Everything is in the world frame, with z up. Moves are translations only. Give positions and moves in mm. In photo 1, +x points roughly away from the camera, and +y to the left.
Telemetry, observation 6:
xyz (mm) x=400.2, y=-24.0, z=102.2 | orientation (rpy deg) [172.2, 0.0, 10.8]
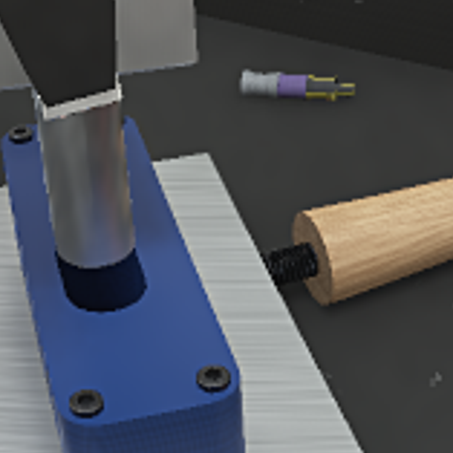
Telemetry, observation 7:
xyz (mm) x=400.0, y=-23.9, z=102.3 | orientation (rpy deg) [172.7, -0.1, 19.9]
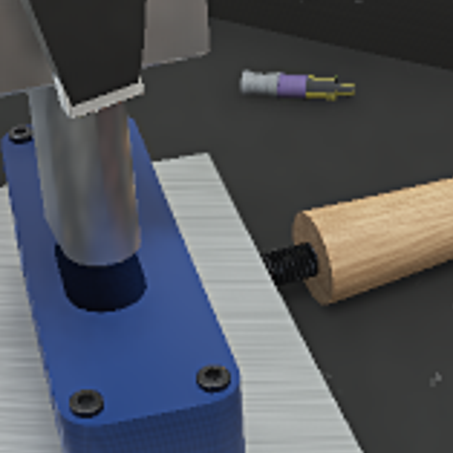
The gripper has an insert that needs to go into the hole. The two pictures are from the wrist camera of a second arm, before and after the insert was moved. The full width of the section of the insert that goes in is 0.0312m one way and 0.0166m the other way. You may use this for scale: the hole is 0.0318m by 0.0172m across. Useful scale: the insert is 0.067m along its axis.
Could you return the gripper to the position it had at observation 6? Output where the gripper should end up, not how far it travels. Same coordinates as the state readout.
x=400.2, y=-24.0, z=102.2
